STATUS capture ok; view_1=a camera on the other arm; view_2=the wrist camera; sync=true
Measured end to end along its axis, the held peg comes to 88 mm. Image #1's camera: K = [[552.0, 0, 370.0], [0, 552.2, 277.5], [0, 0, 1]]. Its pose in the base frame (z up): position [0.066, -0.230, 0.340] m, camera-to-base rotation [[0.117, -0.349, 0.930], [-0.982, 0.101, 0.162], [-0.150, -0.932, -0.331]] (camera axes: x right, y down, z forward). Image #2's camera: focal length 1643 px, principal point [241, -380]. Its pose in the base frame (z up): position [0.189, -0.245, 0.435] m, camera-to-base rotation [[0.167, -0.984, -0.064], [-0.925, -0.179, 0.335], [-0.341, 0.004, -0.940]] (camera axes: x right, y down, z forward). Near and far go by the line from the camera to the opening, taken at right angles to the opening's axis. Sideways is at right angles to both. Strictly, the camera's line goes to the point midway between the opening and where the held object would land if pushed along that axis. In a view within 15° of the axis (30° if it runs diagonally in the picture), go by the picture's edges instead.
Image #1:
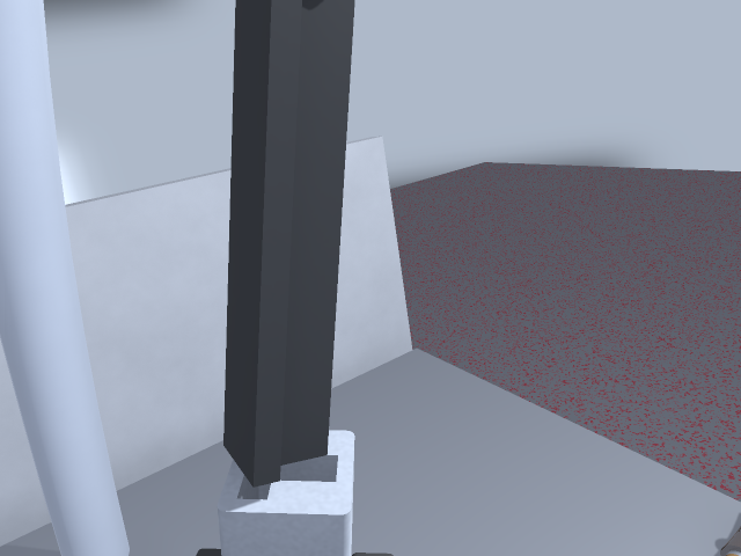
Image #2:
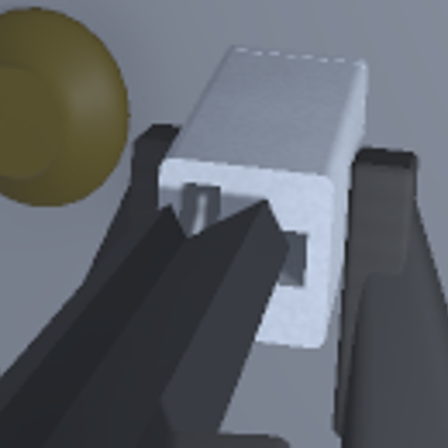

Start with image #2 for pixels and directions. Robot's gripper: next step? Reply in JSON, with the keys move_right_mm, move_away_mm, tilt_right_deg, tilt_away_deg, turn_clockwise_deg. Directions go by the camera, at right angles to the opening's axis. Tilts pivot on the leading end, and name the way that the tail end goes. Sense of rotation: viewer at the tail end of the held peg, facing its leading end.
{"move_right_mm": 1.7, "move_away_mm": 0.0, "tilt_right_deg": 2, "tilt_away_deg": 12, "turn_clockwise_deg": 31}
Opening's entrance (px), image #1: [292, 466]
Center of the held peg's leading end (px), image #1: [280, 455]
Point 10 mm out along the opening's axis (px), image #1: [290, 401]
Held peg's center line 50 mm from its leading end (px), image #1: [298, 52]
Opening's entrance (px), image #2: [241, 252]
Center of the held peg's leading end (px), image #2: [221, 251]
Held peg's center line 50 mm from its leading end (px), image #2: [116, 435]
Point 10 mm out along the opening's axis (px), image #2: [222, 303]
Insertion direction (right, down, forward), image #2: [0.16, -0.05, 0.99]
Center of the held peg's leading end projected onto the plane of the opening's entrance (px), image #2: [224, 245]
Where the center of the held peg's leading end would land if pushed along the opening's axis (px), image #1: [280, 463]
